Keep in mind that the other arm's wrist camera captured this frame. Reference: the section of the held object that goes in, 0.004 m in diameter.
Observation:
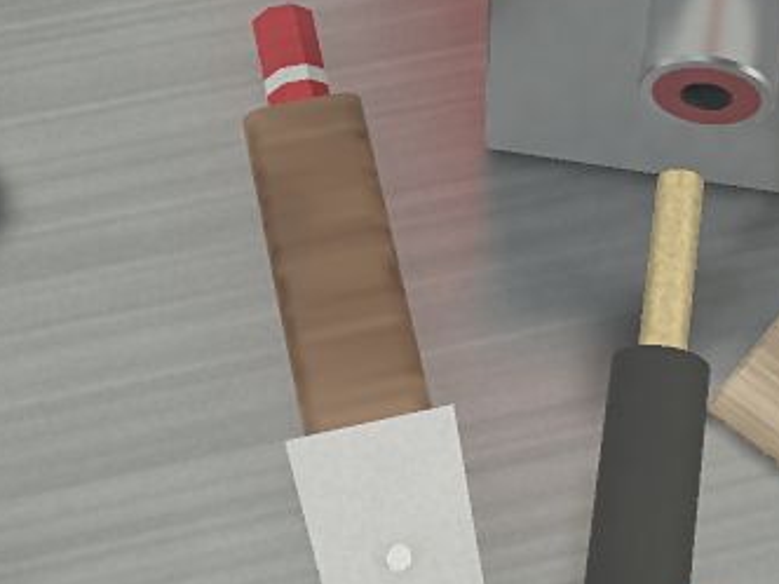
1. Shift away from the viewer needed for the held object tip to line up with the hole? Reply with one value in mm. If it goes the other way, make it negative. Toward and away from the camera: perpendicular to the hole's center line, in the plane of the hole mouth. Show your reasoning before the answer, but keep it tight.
Tip at (681, 175), hole at (706, 96)
Gap along the axis ≈ 7.7 mm
Pushed straight in, it lands at (691, 98)
Its miss has a component of 4.3 px away from the viewer
Scale that way ≈ 5.72 px/mm
Offset = 4.3 / 5.72 = 0.8 mm
Answer: -0.8
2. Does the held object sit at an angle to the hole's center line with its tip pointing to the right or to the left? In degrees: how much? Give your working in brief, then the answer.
Tip at (681, 175)
30 mm back along its center line: (645, 504)
If it were straight, that would be at (637, 505)
The difference has a component of 8.4 px to the right
At about 12.61 px/mm, that's 8.4 / 12.61 = 0.7 mm
Its tail end leans asin(0.7 / 30) = 1° that way, so its tip points to the left
Answer: 1 deg left
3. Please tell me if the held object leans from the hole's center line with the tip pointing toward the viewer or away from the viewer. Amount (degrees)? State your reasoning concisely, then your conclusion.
If it were straight, the held object would be seen about 62° from end-on
It's seen about 61° from end-on
Its tail end leans 62 - 61 = 1° toward the viewer, so its tip points away from the viewer
Answer: 1 deg away
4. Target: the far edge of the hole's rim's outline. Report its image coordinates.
(704, 109)
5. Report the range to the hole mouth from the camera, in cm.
17.0 cm
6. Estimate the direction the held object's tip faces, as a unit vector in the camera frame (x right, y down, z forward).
[0.12, -0.87, 0.48]
